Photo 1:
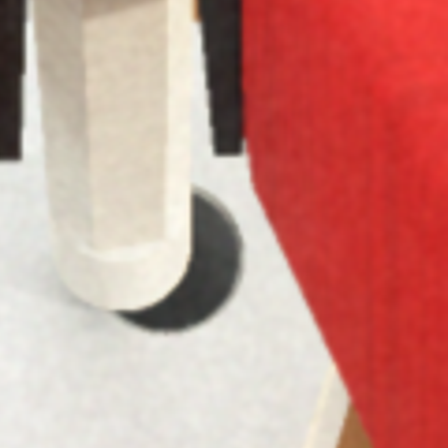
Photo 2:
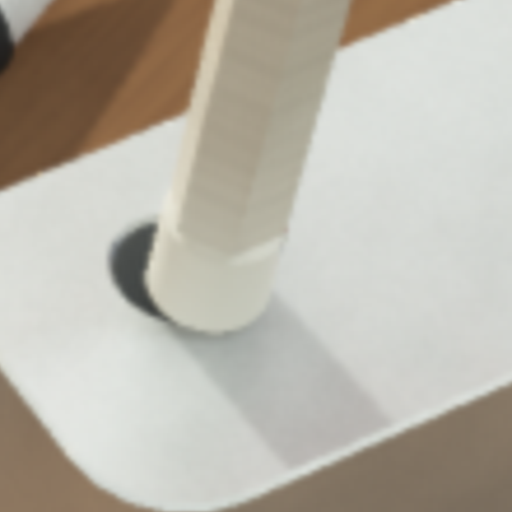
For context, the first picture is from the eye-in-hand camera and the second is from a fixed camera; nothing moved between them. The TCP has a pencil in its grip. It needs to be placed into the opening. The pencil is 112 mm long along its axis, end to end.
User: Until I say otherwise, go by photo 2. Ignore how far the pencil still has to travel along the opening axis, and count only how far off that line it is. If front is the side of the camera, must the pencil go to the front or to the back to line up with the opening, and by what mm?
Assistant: To the back, 1.8 mm.
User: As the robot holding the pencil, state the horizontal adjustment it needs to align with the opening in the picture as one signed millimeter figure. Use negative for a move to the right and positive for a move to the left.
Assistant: +2.8 mm
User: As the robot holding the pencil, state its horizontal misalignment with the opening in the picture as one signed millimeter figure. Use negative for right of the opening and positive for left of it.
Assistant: -2.8 mm
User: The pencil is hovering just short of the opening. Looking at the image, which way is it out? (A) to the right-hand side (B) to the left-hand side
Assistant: A
